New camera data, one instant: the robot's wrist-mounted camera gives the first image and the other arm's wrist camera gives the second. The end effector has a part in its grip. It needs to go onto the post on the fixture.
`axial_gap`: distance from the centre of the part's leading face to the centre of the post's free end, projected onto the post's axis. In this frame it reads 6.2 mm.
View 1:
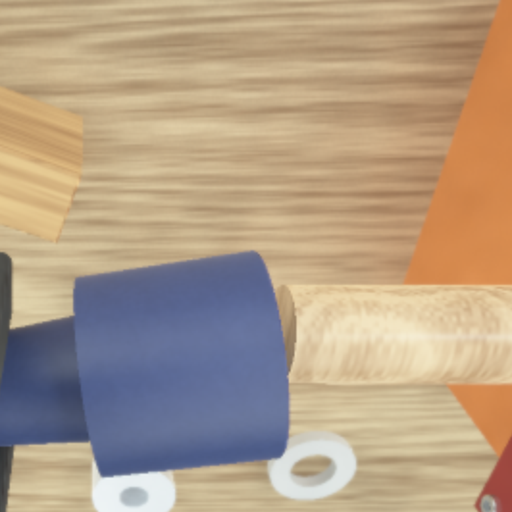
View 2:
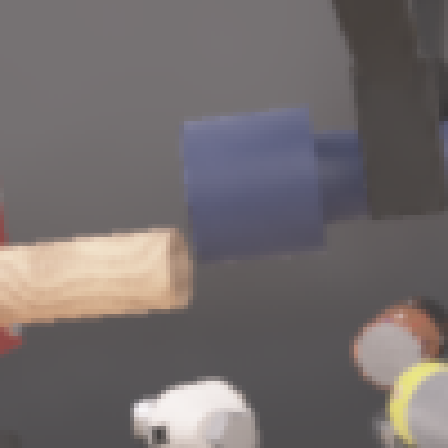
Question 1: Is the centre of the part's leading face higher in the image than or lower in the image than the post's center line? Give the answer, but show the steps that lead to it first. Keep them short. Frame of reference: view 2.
Leading end at (193, 194), post at (179, 267)
Gap along the axis ≈ 6.2 mm
Pushed straight on, it lands at (160, 198)
Its miss has a component of 70.7 px toward the top of the picture
Scale that way ≈ 5.37 px/mm
Offset = 70.7 / 5.37 = 13.2 mm
Final answer: Higher
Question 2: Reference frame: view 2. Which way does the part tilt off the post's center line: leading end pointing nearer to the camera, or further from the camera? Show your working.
If it were straight, the part would be seen about 75° from end-on
It's seen about 85° from end-on
Its tail end leans 85 - 75 = 10° further from the camera, so its leading end points nearer to the camera
Final answer: Nearer
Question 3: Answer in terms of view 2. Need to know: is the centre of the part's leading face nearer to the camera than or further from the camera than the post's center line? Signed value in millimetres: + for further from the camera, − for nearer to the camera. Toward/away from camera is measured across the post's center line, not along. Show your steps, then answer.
View 2: leading end at (193, 194), post at (179, 267)
View 1: leading end at (265, 354), post at (280, 334)
Let g be the gap along the axis, d the offset away from view 2's camera, and s the offset downward in view 2
s ≈ -13.2 mm
In view 2 it looks 3.9 mm out along the axis: 0.96 g + 0.28 d + 0.01 s = 3.9
In view 1 it looks 2.6 mm across the axis (down is positive): 0.79 d - 0.61 s = 2.6
Solving: g = 6.2 mm, d = -6.9 mm
Final answer: -6.9
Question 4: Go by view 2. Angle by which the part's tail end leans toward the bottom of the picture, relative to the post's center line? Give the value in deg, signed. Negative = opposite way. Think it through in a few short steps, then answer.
Leading end at (193, 194)
20 mm back along its center line: (302, 180)
If it were straight, that would be at (300, 181)
The difference has a component of 0.6 px toward the top of the picture
At about 5.58 px/mm, that's 0.6 / 5.58 = 0.1 mm
Its tail end leans asin(0.1 / 20) = 0° that way
Final answer: 0
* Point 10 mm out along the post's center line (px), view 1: (213, 334)
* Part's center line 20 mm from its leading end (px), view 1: (111, 374)
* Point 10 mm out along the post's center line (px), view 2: (230, 262)
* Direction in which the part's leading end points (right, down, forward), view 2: [-0.98, 0.13, 0.14]
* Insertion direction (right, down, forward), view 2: [-0.94, 0.12, 0.31]
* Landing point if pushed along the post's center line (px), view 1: (314, 355)
